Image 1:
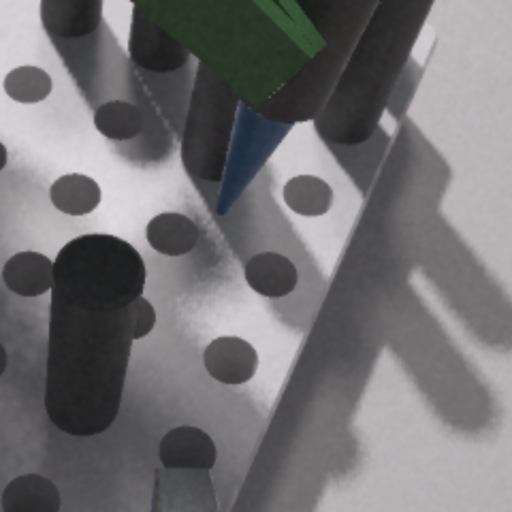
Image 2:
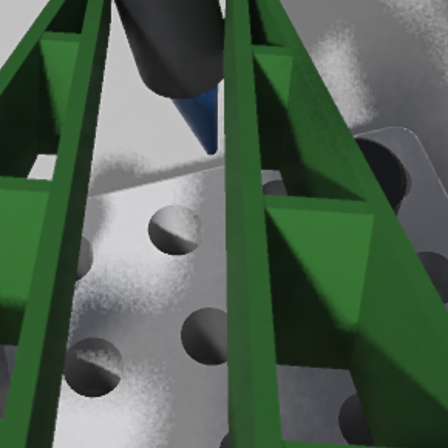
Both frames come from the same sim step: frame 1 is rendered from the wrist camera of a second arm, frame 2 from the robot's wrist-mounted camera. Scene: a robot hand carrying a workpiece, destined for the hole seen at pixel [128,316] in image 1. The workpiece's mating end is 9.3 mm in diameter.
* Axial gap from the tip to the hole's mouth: 41.1 mm
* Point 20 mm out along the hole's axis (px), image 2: [218, 282]
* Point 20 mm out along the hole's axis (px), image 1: [139, 255]
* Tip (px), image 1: [221, 211]
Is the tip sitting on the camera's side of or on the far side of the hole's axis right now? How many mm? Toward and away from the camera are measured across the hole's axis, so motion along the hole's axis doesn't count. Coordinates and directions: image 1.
3.4 mm to the camera's side
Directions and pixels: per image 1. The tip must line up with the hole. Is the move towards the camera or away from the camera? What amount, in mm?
3.4 mm away
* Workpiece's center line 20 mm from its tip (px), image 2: [188, 72]
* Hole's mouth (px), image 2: [210, 336]
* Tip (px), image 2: [211, 150]
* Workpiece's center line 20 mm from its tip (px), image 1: [269, 106]
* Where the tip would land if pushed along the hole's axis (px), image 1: [182, 344]
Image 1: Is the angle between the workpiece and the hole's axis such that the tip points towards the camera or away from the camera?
Towards
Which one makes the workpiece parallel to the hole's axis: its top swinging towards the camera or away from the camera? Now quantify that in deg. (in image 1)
11° towards
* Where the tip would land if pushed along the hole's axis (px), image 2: [196, 274]
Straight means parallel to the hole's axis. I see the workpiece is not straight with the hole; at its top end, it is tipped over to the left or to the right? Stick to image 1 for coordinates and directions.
It is tipped to the right.
